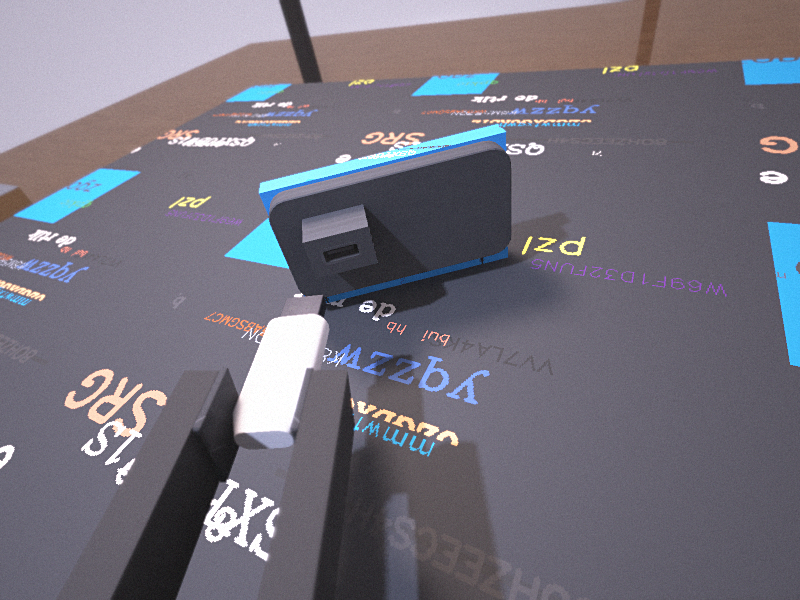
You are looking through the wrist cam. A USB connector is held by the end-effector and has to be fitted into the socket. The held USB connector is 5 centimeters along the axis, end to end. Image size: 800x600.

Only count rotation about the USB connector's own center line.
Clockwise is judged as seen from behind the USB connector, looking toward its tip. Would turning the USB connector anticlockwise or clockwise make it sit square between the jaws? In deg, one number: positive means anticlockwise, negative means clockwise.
-6.6
